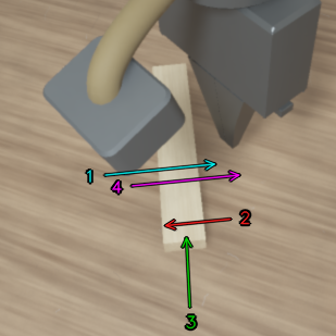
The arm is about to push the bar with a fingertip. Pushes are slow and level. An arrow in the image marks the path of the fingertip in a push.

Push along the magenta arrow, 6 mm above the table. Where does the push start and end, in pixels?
From [131, 185] to [238, 175]

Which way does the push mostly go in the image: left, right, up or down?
right

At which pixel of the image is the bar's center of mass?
[176, 148]

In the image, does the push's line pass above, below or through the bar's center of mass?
Below it

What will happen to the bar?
It slides, and turns counterclockwise by about 40° (seen from above).
